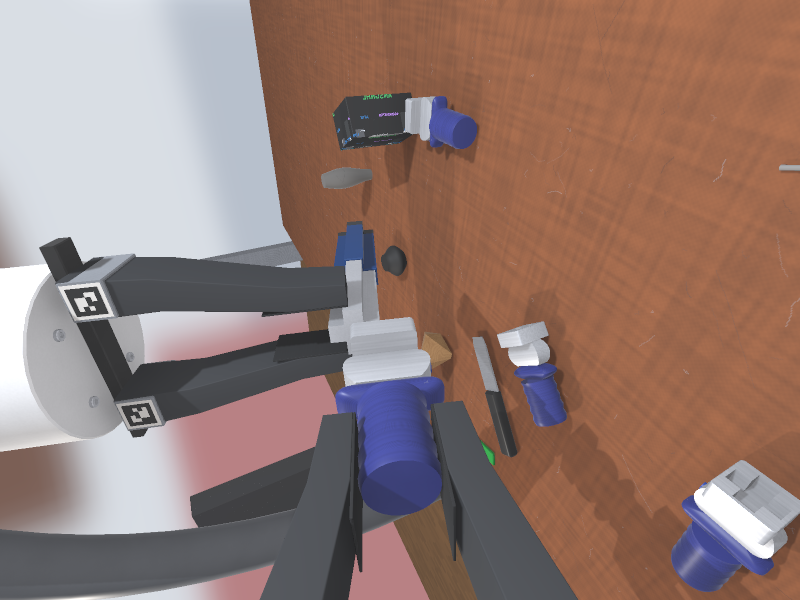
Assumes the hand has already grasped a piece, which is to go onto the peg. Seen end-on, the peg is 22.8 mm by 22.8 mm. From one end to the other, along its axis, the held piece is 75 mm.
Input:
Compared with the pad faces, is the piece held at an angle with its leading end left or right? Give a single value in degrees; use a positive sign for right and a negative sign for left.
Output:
-1
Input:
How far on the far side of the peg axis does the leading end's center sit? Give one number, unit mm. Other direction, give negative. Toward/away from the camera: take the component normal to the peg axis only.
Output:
6.6
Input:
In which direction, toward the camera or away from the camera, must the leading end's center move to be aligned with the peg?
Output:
Toward
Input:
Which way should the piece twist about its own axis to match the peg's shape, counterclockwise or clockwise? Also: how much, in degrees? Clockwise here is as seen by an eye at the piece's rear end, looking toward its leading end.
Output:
0 degrees
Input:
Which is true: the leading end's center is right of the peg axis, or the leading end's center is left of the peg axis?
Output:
Right
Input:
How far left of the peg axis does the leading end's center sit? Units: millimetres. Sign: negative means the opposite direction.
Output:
-12.8
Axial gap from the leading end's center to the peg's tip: 2.4 mm
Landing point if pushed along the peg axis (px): (384, 343)
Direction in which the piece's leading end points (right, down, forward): [-0.10, -0.45, 0.89]
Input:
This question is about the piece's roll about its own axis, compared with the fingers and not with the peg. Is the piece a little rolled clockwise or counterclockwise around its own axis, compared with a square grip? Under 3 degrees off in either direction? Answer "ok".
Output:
ok
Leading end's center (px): (384, 346)
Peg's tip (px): (355, 332)
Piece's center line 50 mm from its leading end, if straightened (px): (392, 426)
